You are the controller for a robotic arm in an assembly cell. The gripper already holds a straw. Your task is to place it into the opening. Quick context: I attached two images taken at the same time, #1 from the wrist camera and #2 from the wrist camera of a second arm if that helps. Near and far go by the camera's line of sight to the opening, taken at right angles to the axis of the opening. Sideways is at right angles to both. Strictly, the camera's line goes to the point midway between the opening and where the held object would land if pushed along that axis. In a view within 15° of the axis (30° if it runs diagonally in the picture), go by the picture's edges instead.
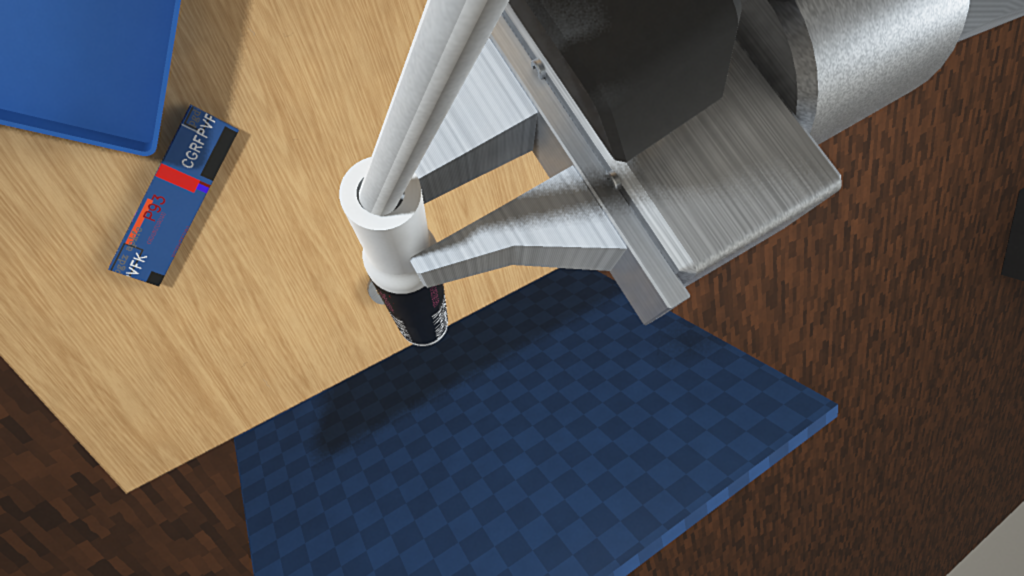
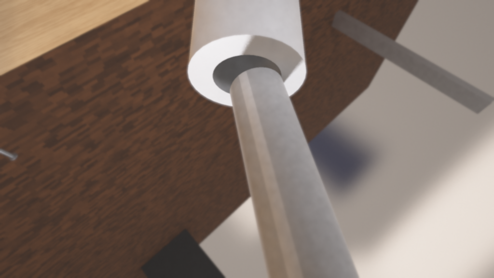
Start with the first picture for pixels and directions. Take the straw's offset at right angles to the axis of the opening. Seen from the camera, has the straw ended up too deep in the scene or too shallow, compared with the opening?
Too shallow
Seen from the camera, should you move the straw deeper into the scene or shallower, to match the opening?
Deeper
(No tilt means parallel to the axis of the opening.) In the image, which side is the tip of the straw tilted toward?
Left
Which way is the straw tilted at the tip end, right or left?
Left
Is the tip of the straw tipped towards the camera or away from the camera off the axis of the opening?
away
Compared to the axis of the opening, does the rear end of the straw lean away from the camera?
no
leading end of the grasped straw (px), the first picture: [378, 197]
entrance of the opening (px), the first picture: [380, 192]
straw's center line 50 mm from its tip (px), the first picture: [445, 47]
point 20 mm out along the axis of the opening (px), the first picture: [363, 141]
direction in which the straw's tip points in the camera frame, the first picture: [-0.37, 0.22, 0.90]
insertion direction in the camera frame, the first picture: [-0.08, 0.26, 0.96]
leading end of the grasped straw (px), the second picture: [256, 89]
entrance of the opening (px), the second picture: [246, 78]
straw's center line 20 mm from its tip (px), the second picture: [297, 227]
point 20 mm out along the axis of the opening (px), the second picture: [246, 227]
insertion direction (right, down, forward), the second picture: [0.00, -0.92, 0.40]
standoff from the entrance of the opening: 1 mm
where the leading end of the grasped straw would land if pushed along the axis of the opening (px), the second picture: [256, 82]
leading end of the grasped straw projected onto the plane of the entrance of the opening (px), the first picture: [379, 199]
